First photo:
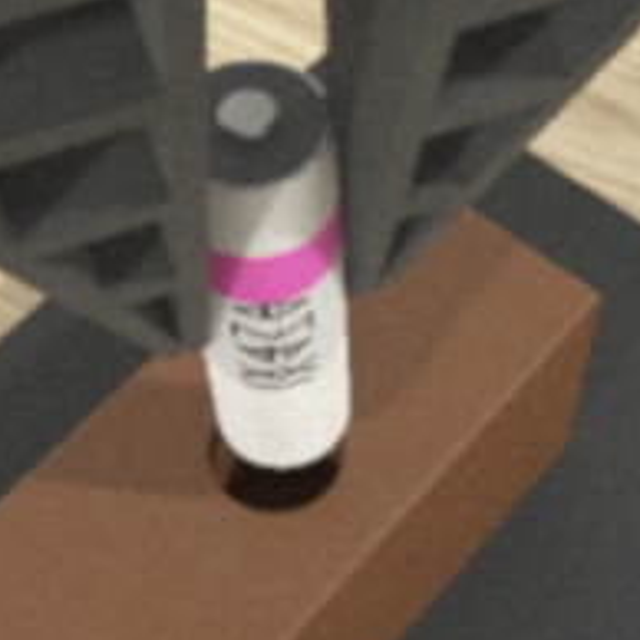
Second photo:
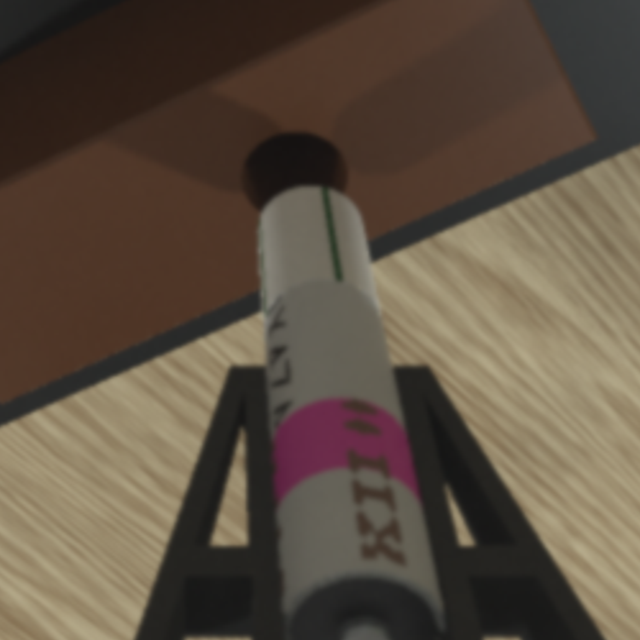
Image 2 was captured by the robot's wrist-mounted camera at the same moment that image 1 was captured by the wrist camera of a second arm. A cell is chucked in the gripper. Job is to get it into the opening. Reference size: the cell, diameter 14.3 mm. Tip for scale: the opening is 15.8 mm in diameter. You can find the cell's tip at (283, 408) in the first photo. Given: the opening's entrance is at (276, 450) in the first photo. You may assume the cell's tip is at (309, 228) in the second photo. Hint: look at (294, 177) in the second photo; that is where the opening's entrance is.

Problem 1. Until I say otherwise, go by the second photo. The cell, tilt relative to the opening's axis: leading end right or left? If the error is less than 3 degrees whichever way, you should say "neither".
neither
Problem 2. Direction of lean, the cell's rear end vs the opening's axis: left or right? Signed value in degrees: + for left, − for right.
1
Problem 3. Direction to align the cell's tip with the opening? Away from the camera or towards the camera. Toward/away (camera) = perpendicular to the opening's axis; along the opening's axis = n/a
Towards
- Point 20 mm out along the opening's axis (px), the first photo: (267, 362)
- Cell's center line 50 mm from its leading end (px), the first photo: (248, 120)
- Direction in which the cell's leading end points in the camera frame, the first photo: [0.03, 0.56, 0.83]
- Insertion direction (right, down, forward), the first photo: [0.02, 0.56, 0.83]
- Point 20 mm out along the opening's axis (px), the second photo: (309, 280)
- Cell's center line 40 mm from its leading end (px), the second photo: (348, 518)
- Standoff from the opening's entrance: 10.1 mm
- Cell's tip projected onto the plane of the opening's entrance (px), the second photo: (302, 180)
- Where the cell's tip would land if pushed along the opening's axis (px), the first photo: (287, 450)
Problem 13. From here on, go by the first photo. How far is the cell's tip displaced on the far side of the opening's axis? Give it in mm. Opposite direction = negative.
-0.2
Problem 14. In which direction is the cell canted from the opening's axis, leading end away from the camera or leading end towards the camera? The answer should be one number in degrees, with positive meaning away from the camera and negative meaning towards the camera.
0
